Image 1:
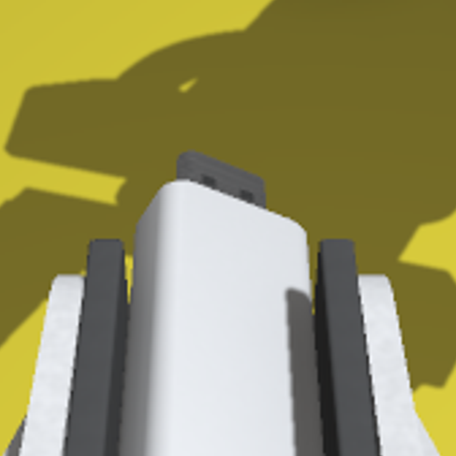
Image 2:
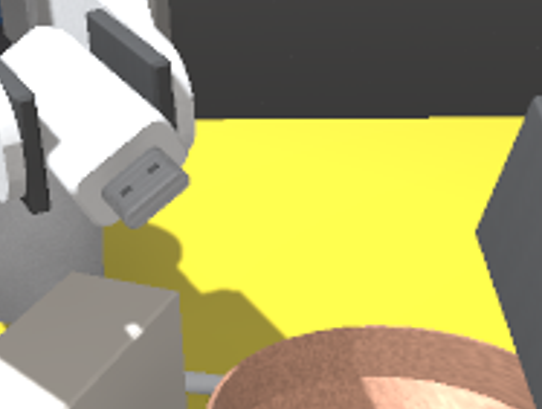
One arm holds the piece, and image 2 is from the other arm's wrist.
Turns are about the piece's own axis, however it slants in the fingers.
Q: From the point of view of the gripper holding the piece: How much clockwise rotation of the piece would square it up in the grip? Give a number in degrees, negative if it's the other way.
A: -27.8
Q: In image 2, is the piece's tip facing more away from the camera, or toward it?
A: Toward
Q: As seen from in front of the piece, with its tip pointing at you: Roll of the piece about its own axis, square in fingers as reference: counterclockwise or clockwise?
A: Counterclockwise
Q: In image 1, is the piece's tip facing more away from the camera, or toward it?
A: Away
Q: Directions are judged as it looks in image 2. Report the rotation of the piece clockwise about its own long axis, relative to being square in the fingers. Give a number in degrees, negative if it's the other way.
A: -27.8
